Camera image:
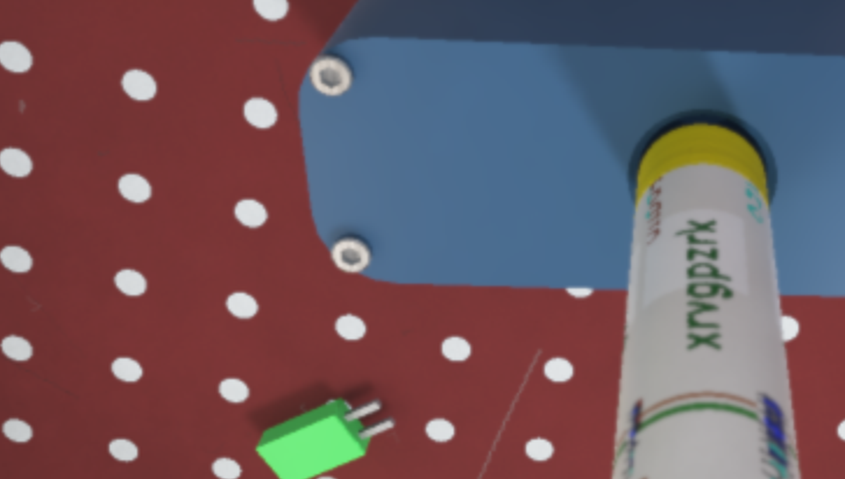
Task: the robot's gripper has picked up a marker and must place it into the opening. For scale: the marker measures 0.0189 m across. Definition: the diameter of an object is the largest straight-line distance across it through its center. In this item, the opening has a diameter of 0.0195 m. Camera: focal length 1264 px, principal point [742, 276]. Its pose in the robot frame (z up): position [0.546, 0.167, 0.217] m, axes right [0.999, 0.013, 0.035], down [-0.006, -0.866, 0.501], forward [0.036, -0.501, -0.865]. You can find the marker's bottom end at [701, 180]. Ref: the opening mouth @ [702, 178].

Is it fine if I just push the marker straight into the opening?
Yes. It's lined up and straight, so push it straight in.

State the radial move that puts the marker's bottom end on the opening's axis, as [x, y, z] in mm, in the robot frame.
[0.1, 0.2, 0.0]

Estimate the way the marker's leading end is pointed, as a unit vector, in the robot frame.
[0.00, 0.00, -1.00]

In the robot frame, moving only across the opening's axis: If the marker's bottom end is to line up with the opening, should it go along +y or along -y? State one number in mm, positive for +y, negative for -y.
0.2
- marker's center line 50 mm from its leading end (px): [704, 370]

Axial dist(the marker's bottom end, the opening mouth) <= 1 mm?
yes
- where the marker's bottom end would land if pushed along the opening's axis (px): [701, 180]
